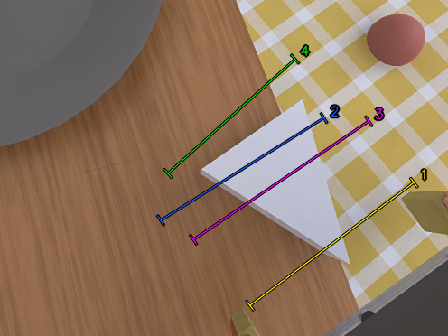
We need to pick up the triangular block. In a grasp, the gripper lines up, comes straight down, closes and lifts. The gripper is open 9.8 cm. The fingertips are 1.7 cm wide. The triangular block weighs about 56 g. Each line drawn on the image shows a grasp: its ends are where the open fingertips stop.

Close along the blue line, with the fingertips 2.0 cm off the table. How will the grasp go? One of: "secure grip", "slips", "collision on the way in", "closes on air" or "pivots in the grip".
secure grip
